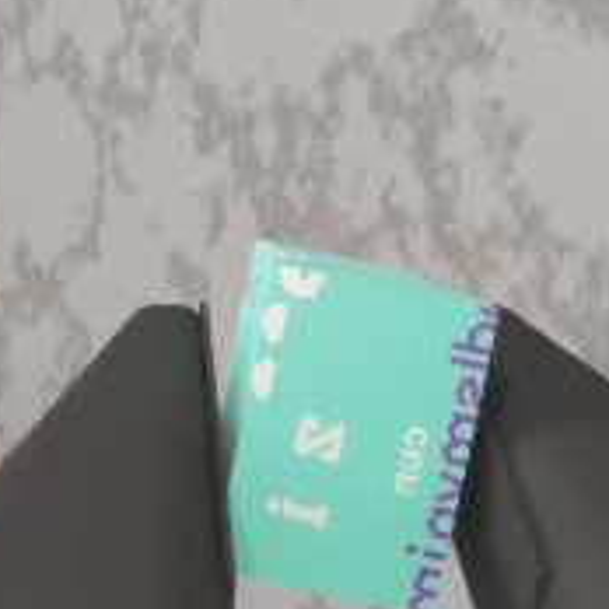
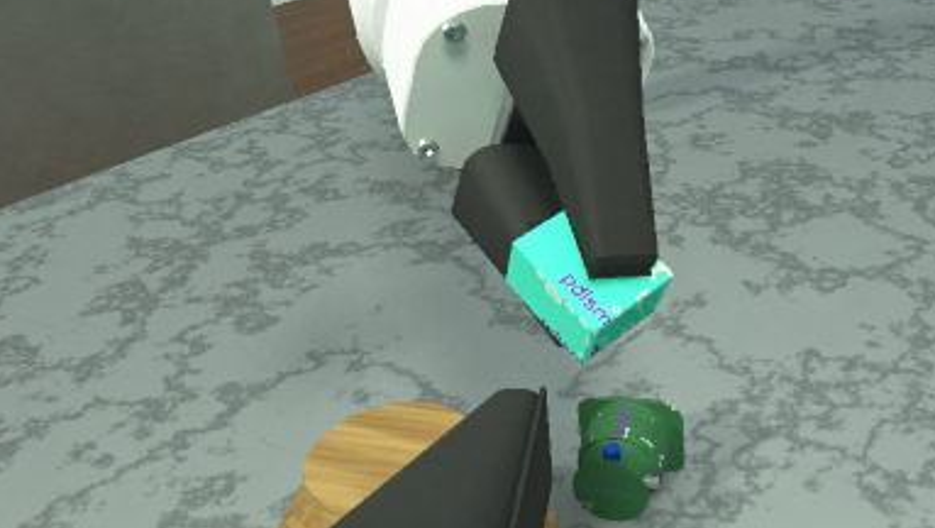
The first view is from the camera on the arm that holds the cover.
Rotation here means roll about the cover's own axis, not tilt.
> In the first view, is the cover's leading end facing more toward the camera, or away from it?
away
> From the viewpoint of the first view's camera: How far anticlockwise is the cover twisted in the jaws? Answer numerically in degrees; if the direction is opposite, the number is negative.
-11.6
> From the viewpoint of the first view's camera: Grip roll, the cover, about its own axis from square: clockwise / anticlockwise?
clockwise
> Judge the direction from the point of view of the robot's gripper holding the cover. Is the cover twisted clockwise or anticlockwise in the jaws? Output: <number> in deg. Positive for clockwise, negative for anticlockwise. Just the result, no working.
11.6
